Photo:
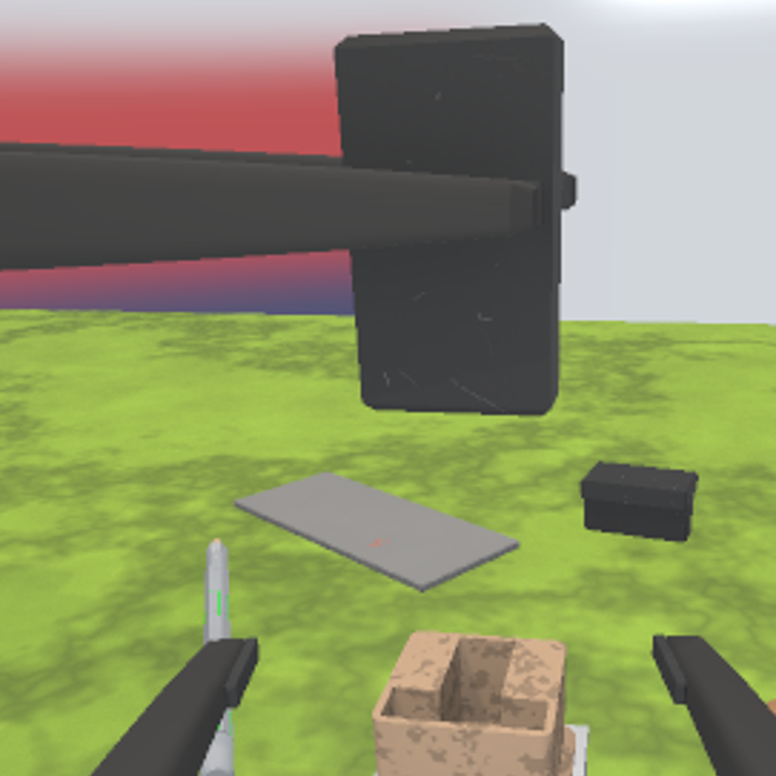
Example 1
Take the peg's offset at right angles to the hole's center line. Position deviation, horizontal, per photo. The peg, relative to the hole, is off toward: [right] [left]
Right
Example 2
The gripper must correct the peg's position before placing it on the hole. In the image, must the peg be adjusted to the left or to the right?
To the left
